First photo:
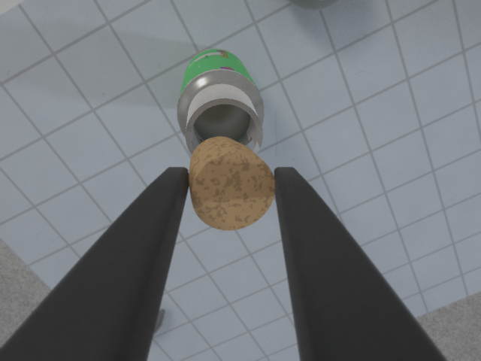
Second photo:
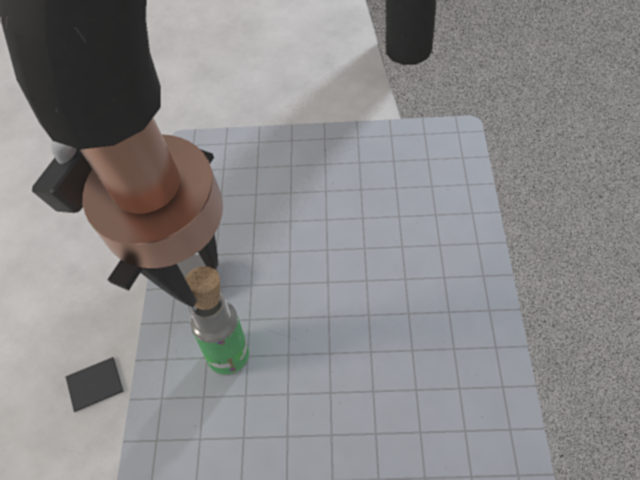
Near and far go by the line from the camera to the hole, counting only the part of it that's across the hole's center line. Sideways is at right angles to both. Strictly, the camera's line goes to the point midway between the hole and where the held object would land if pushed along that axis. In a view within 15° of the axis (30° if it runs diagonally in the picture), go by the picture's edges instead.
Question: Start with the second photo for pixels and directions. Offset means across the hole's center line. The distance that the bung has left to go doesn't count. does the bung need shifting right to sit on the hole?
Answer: no

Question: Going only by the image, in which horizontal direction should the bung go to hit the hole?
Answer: Leftward

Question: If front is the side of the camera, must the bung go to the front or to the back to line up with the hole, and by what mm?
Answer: To the back, 5.9 mm.

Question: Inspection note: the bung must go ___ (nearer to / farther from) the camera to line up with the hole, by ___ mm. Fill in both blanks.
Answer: Farther from, 5.9 mm

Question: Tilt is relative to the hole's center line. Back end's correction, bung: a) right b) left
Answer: b

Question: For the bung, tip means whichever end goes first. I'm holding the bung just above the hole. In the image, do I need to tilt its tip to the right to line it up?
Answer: Yes

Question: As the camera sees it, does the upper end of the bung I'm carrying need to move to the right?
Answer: No

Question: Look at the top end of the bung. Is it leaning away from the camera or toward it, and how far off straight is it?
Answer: Away from the camera, 7 degrees
